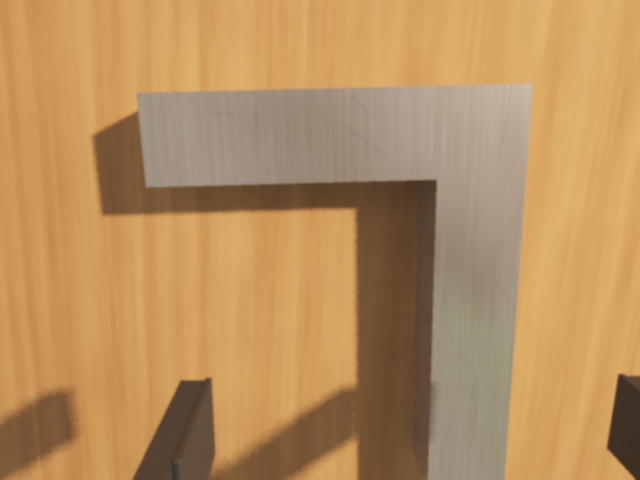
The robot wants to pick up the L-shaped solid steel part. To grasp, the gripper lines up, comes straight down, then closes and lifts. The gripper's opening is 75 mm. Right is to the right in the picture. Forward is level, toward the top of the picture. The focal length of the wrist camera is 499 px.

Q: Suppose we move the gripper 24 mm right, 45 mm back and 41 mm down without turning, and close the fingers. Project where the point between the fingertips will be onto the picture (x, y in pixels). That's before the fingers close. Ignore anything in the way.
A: [461, 471]

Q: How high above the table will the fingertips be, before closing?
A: 14 mm

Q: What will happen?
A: It swings in the fingers, since they grip too far from its center of mass.

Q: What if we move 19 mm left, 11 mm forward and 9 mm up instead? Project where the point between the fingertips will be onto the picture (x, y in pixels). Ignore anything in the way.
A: [315, 386]

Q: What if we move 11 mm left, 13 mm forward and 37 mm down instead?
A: [342, 286]
